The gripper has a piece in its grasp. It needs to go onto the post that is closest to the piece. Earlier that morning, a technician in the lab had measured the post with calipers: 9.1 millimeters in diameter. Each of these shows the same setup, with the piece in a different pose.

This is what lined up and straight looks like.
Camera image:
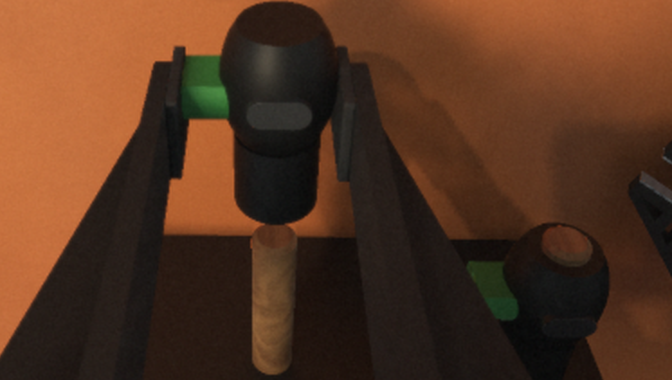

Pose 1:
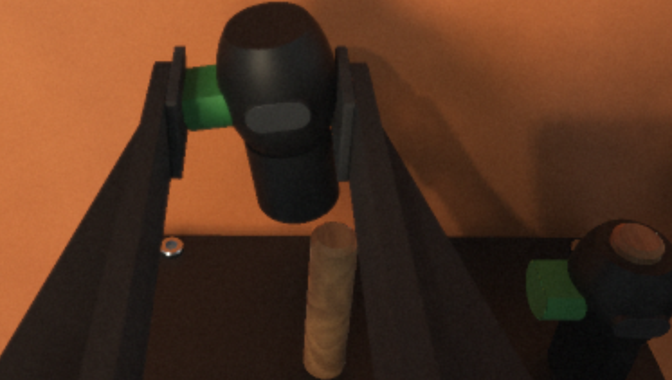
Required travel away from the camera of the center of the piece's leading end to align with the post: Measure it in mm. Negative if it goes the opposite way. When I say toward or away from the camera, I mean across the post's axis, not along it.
-2.9
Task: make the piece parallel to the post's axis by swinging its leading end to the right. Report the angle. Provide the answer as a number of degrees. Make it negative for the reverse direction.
-9
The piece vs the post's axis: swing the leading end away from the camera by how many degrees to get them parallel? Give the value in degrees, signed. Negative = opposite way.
-2

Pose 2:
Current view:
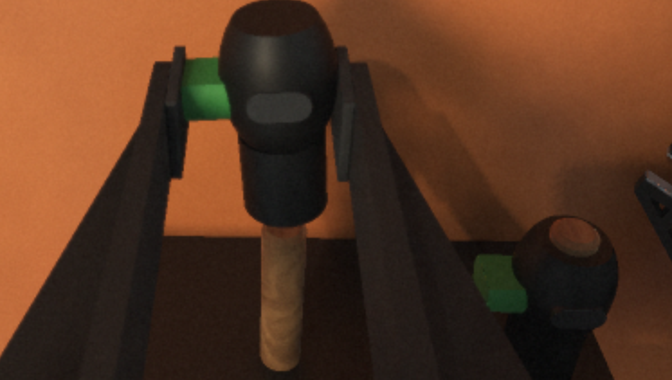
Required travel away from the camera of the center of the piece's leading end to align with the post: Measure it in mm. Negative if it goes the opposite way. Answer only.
+3.9
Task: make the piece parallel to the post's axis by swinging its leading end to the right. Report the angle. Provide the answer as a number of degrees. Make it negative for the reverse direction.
-4
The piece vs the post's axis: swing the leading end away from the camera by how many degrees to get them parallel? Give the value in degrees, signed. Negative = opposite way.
+2

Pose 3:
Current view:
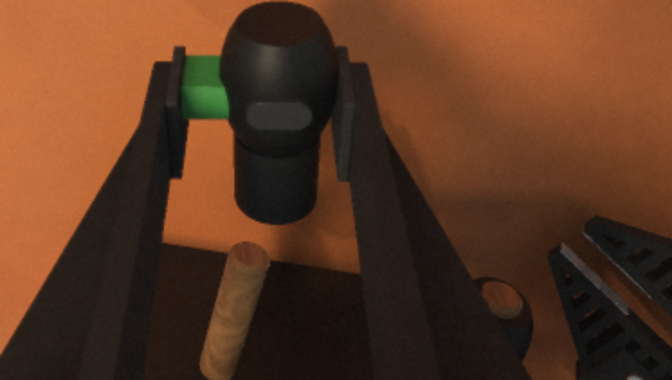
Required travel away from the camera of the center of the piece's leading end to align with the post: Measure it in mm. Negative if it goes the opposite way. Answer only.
+7.0
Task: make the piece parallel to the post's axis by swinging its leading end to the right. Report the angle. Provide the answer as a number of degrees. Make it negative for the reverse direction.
-11
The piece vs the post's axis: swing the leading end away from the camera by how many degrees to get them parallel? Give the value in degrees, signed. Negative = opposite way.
-4

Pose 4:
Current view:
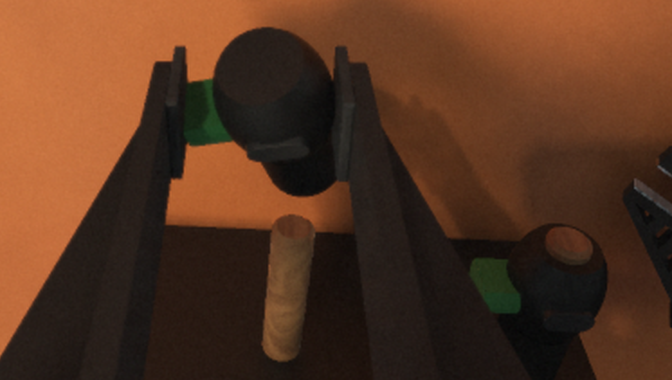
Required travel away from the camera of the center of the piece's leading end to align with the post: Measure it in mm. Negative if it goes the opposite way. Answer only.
-3.4
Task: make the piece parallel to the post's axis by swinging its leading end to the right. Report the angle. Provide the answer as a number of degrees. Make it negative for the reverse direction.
-13
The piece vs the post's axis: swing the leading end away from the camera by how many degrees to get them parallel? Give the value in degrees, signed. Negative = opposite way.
-27
